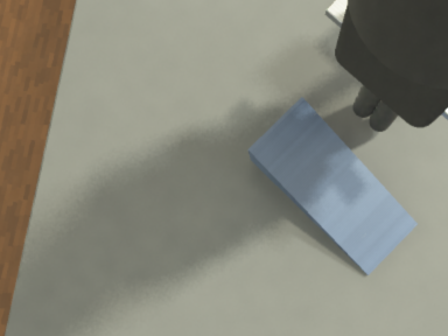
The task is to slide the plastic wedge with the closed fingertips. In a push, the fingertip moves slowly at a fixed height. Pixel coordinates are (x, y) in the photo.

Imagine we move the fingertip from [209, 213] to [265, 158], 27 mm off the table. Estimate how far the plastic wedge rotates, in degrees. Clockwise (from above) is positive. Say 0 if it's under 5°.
10
